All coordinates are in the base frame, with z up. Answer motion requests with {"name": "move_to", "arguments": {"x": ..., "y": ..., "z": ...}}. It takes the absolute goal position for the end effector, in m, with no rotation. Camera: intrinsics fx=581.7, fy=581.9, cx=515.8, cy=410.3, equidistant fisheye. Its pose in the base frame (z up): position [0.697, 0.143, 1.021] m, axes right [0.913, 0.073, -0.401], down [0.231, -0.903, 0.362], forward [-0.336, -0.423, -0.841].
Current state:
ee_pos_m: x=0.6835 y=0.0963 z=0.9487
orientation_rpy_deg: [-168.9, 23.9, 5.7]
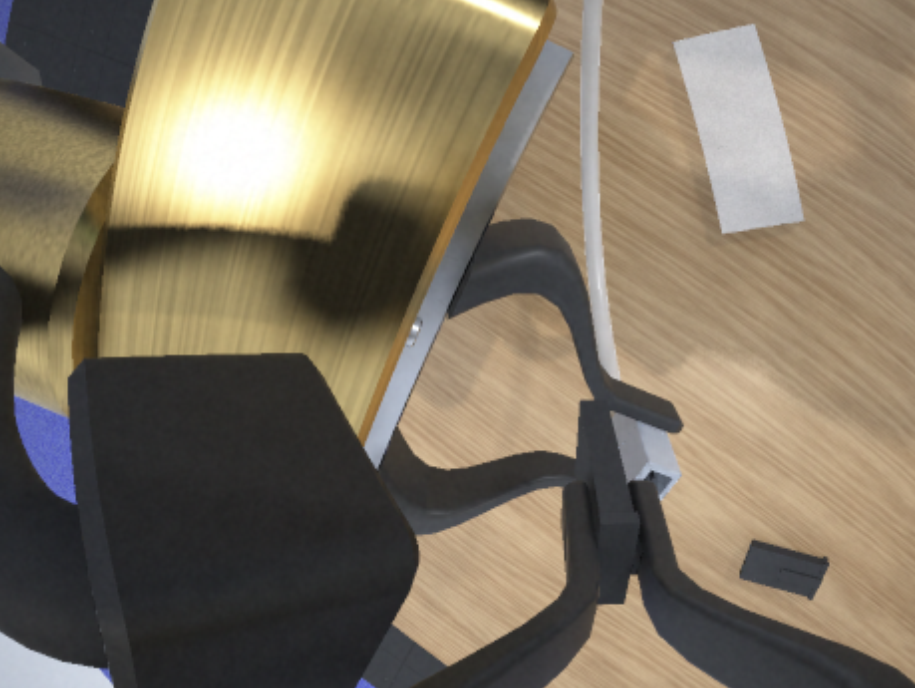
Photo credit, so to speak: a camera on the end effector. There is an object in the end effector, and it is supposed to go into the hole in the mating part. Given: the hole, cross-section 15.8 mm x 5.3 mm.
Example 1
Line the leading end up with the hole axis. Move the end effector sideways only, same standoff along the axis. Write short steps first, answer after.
Now at x=0.6835 y=0.0963 z=0.9487
Move by x=0.0111 y=-0.0182 z=-0.0082
x: 0.6835 + 0.0111 = 0.6946
y: 0.0963 - 0.0182 = 0.0781
z: 0.9487 - 0.0082 = 0.9405
Answer: {"name": "move_to", "arguments": {"x": 0.6946, "y": 0.0781, "z": 0.9405}}
